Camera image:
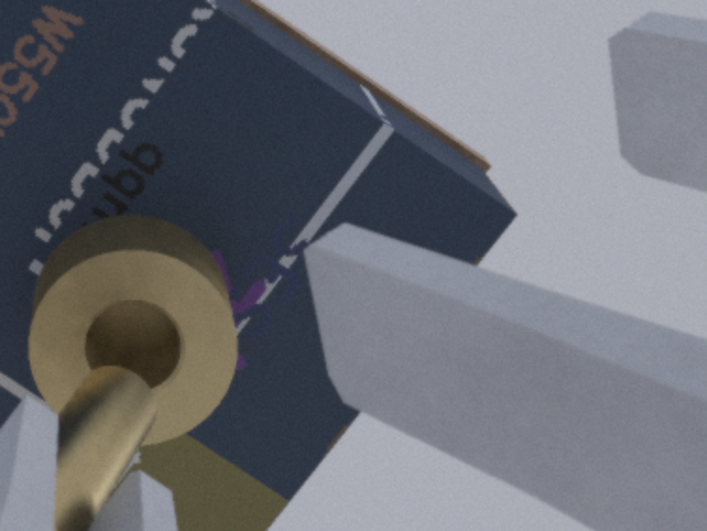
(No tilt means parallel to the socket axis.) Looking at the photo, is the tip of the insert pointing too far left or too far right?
It's pointing too far right.

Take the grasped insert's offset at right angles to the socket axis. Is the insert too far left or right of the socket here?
left

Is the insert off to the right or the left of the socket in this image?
The left

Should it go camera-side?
Yes.

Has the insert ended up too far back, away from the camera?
Yes

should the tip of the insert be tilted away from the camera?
yes

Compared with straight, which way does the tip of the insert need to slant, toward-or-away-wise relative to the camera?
Away from the camera
